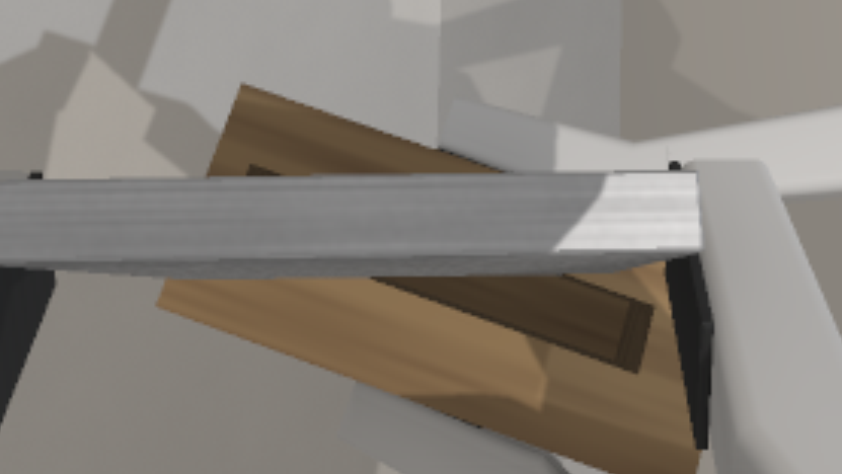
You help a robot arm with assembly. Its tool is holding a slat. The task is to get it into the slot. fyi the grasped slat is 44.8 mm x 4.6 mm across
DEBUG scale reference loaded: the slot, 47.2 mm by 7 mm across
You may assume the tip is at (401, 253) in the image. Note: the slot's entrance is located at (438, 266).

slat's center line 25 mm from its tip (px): (385, 244)
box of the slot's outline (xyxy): [226, 163, 655, 375]

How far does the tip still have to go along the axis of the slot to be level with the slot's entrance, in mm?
Can't tell exactly when looking along the axis: roughly 0 to 6 mm. A side view would help.
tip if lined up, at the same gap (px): (438, 266)
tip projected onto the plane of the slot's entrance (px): (402, 253)

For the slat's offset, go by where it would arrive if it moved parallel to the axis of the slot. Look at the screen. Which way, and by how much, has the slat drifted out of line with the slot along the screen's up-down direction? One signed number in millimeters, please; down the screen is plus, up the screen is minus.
-1.3 mm

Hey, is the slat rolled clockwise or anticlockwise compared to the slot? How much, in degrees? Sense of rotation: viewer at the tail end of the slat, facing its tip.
19° anticlockwise

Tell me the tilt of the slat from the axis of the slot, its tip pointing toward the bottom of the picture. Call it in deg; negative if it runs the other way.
1

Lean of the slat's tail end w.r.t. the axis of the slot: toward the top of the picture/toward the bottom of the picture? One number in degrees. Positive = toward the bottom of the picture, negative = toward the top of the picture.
-1

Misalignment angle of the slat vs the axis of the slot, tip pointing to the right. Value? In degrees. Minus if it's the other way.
0
